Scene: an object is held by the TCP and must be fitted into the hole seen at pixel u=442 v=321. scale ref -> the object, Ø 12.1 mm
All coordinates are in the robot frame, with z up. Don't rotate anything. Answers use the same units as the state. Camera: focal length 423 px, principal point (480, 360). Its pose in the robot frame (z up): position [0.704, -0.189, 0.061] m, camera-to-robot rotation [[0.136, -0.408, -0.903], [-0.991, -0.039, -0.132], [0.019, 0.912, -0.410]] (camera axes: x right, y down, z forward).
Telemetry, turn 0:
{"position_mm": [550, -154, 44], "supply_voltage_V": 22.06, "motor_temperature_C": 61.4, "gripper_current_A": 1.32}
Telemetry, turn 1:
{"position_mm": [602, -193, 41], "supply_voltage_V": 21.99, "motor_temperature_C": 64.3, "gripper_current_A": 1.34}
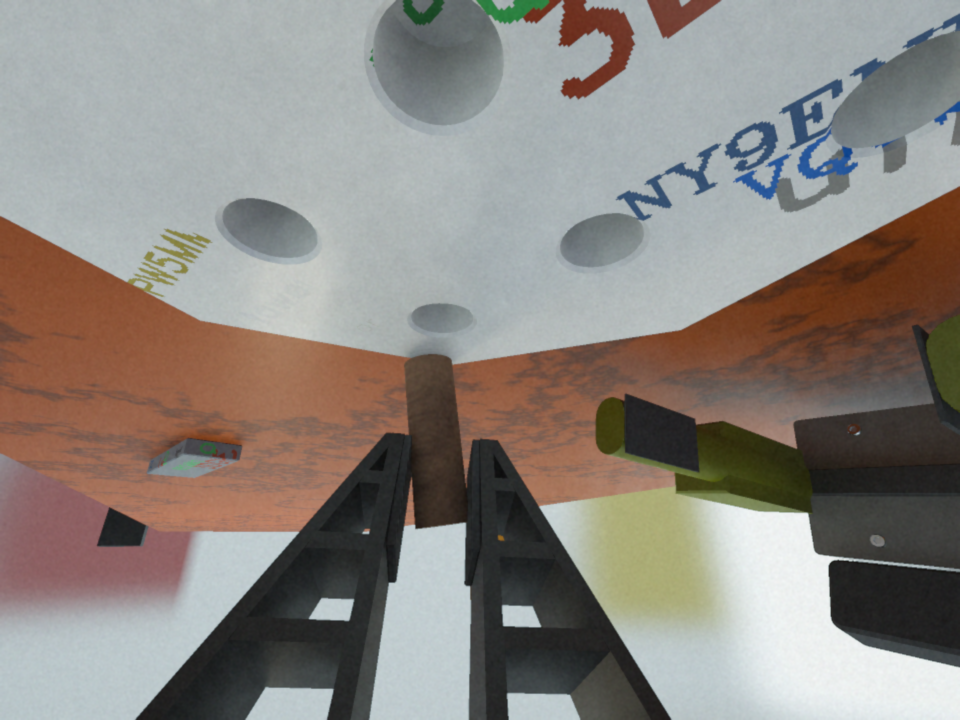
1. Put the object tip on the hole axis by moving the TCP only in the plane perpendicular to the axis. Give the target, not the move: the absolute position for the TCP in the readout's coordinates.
[622, -195, 41]
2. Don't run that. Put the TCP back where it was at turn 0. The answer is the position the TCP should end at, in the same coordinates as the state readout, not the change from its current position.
[550, -154, 44]
